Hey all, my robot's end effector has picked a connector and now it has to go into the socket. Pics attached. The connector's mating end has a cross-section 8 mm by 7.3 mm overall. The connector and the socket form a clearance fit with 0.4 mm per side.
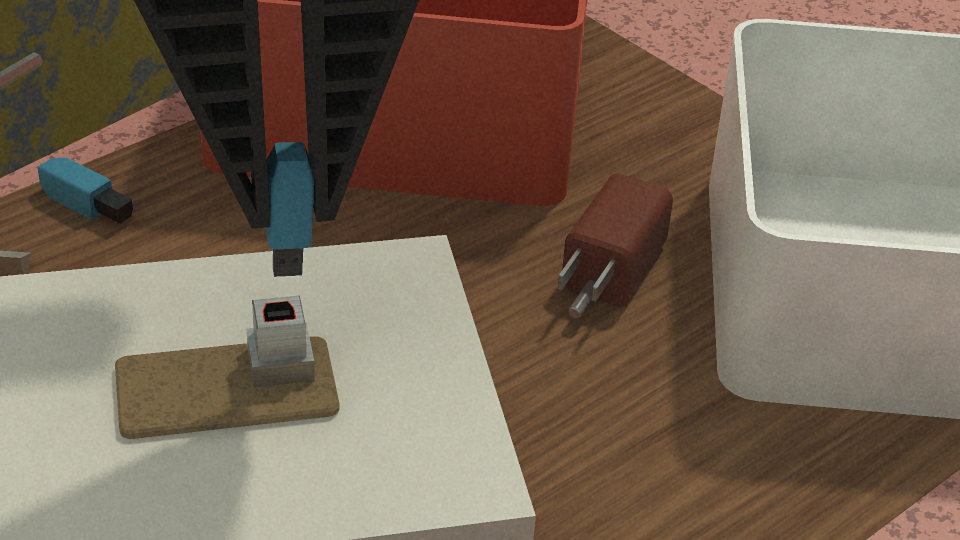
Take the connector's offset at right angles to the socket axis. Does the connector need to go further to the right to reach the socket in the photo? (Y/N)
N
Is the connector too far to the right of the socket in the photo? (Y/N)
Y
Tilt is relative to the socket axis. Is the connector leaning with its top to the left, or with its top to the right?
Top to the right
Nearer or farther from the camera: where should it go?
farther
